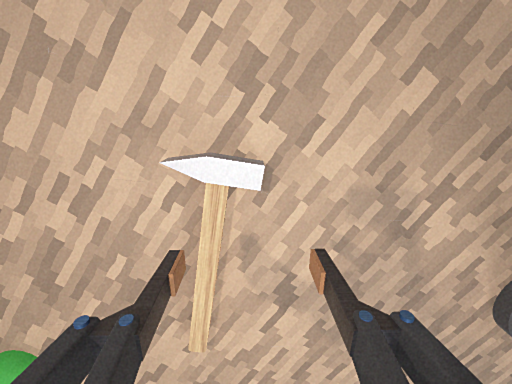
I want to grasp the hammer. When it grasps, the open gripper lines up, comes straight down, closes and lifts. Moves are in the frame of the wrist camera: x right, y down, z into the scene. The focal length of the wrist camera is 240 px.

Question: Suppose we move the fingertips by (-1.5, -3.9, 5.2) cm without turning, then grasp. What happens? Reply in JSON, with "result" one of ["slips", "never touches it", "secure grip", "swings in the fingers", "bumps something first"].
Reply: {"result": "never touches it"}
